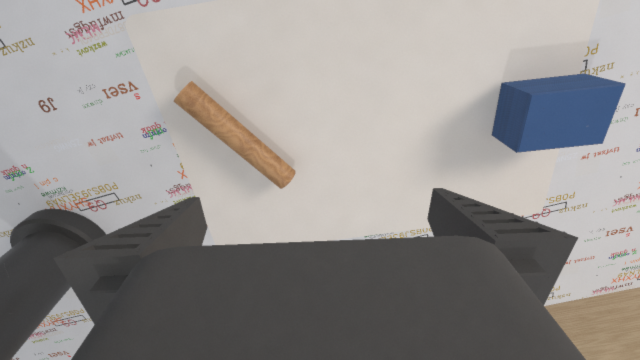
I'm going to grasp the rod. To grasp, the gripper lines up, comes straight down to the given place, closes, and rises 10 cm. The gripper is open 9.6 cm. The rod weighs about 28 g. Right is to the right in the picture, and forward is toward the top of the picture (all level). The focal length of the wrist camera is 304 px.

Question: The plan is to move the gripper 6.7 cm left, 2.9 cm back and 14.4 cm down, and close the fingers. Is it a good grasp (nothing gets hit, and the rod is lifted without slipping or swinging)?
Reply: No.

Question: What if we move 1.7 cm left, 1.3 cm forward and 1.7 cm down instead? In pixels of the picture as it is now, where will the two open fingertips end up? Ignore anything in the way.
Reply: (171, 166) and (385, 158)

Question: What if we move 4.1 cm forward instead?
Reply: (181, 118) and (450, 109)
